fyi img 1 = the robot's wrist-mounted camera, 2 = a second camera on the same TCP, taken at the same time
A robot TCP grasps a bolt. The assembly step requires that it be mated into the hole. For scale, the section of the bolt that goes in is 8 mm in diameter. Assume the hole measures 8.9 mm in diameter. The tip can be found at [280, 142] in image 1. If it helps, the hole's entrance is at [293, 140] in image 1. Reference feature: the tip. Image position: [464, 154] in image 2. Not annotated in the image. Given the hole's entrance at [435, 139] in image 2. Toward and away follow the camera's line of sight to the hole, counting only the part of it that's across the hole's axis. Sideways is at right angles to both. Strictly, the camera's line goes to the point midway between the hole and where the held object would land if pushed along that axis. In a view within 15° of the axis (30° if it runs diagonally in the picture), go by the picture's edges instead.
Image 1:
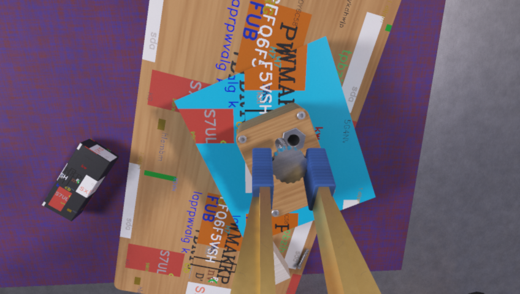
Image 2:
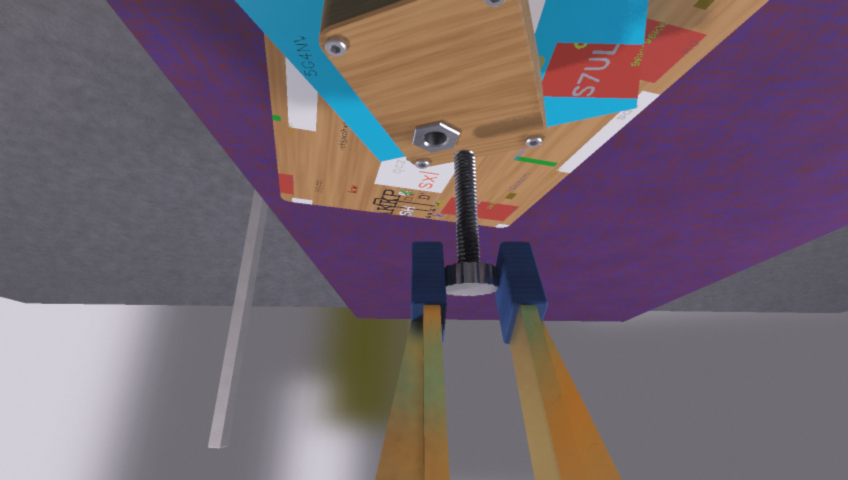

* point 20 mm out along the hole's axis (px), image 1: [298, 148]
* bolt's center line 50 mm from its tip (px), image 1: [289, 165]
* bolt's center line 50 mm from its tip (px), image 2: [469, 285]
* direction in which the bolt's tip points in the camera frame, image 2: [0.00, -0.94, 0.34]
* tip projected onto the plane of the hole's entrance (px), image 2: [463, 140]
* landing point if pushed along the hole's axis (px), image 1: [279, 140]

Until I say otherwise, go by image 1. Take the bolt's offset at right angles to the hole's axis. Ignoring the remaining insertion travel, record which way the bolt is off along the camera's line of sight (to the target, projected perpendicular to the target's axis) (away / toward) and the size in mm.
Toward, 5.2 mm

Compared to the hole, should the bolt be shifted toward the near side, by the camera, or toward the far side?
Toward the far side, 5.2 mm.

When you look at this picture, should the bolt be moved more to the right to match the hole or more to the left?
right

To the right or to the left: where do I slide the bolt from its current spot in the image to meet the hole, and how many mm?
To the right, 9.4 mm

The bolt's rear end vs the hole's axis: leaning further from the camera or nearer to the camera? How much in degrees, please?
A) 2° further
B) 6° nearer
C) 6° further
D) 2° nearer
D
